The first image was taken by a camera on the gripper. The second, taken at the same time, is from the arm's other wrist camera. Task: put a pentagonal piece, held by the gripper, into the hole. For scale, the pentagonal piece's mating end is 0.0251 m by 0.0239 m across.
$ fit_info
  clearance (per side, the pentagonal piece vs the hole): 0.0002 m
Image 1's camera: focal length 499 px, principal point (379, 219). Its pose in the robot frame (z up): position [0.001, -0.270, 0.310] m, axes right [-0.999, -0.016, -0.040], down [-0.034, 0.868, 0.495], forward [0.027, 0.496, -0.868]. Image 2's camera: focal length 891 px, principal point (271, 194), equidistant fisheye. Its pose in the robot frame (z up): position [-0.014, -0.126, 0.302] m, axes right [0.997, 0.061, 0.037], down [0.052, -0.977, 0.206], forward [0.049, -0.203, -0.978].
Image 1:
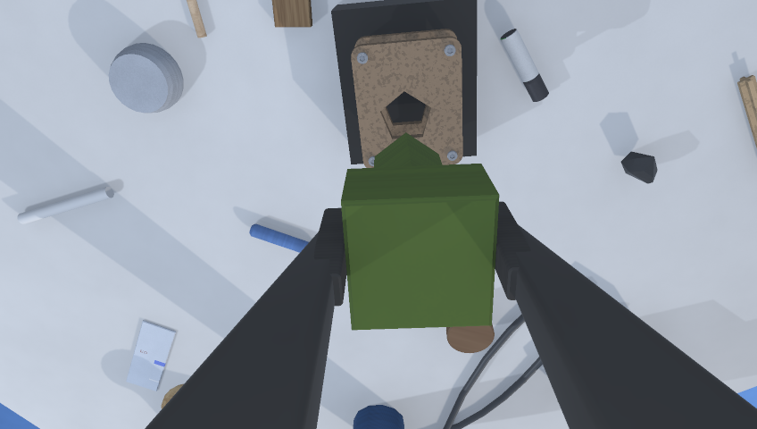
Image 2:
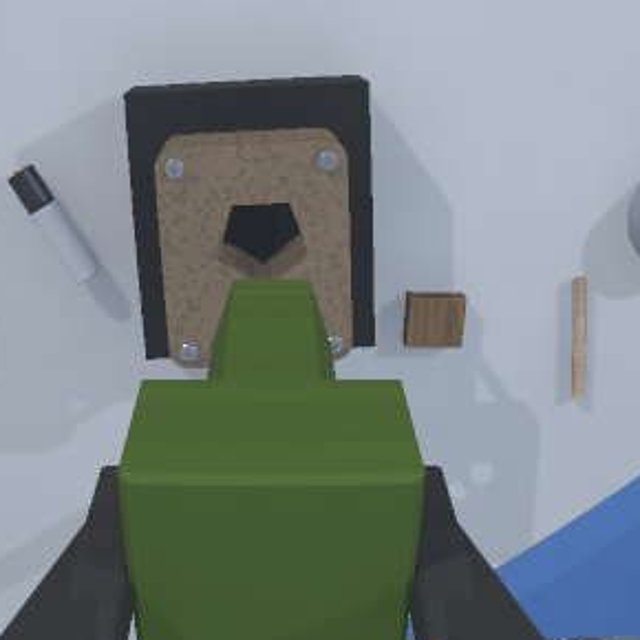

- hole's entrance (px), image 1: (406, 117)
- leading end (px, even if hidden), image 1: (406, 164)
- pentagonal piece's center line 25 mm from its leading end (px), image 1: (409, 186)
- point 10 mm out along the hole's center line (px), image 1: (406, 124)
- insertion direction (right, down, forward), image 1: [0.04, -0.49, 0.87]
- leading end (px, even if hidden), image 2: (271, 323)
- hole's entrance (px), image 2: (262, 242)
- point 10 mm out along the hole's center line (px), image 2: (263, 252)
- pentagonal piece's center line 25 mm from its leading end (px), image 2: (271, 381)
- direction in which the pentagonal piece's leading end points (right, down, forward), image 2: [0.00, -0.29, 0.96]
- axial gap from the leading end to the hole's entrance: 61.5 mm
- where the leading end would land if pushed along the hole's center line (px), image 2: (263, 246)
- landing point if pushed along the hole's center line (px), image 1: (405, 115)
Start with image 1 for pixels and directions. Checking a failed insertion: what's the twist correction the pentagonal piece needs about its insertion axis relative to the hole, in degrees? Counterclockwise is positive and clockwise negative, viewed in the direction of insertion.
3°
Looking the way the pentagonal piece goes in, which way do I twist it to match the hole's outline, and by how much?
Counterclockwise, 3°
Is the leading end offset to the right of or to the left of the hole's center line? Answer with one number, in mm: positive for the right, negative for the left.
-0.2
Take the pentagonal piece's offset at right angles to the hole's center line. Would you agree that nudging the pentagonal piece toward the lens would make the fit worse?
Yes
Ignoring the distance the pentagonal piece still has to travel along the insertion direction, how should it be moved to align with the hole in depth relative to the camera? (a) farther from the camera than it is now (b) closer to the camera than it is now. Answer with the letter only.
a
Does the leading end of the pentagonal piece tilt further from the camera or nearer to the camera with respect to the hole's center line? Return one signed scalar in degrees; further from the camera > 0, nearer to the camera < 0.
+5
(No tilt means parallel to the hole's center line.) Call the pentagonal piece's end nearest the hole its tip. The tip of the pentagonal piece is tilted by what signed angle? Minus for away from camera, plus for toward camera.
-5°
